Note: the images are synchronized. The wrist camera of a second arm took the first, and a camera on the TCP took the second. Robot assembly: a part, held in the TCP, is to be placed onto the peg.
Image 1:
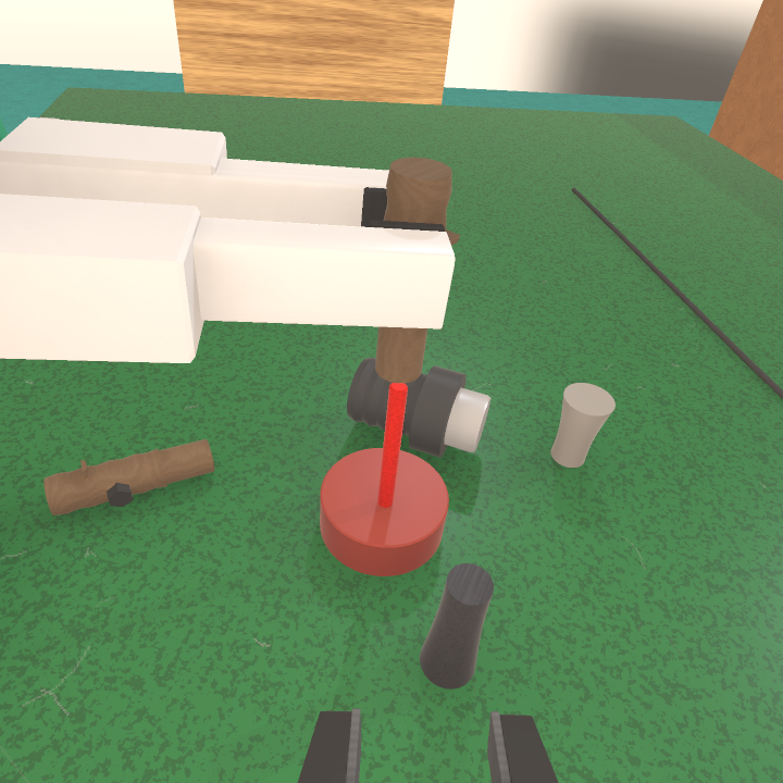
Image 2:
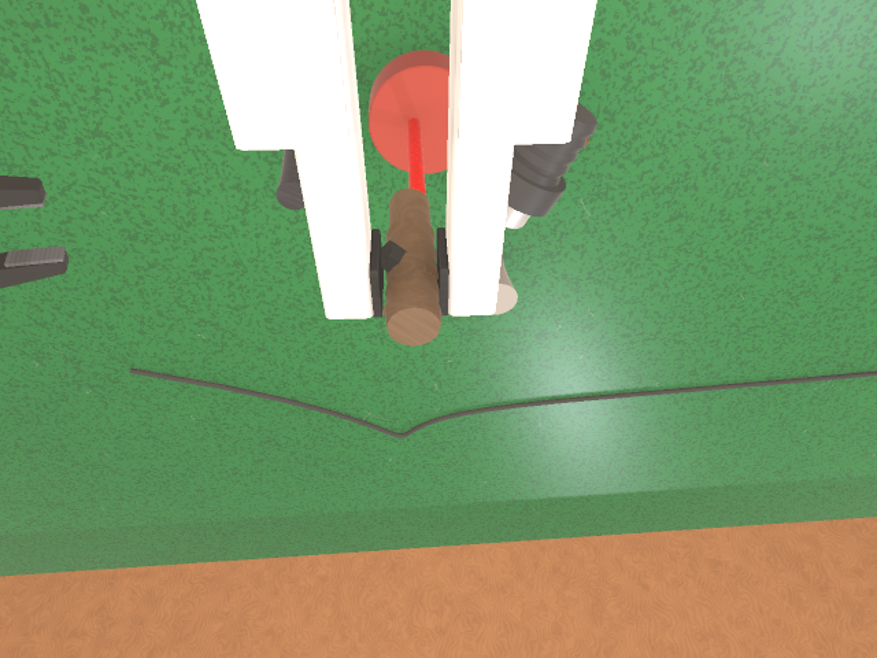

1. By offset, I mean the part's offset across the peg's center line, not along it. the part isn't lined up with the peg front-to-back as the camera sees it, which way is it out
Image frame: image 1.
forward, toward the camera

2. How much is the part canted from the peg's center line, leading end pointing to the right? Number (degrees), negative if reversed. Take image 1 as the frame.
0.0

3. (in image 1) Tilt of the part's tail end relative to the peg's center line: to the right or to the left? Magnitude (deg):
0.0°

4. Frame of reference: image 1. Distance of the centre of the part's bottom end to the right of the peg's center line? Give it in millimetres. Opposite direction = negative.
-0.7

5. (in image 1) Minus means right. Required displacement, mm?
-0.7 mm

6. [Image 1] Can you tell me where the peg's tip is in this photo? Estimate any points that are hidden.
(398, 385)

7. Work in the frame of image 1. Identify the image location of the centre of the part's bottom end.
(398, 369)

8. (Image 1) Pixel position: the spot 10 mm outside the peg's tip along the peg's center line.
(401, 359)

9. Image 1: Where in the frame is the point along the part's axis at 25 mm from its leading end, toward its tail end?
(406, 294)

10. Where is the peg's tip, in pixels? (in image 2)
(417, 194)

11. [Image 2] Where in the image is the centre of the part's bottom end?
(409, 205)

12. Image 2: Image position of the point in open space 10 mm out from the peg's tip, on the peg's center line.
(418, 210)

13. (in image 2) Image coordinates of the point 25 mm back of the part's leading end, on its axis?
(410, 250)

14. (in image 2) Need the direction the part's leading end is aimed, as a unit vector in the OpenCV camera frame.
[-0.04, -0.70, 0.71]

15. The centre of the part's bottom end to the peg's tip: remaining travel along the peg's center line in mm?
8.7 mm

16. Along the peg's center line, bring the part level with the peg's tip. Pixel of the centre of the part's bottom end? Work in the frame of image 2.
(408, 191)

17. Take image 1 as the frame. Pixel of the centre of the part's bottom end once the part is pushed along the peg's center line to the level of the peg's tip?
(395, 392)
